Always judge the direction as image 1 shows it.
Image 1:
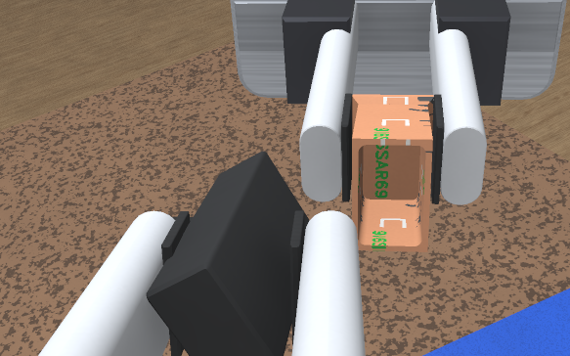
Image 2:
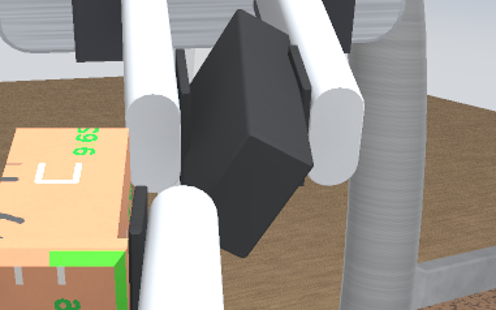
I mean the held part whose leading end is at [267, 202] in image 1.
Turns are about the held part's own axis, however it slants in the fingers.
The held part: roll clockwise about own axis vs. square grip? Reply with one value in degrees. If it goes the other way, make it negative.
-30
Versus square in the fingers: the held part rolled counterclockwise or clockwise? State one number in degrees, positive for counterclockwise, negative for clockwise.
+30
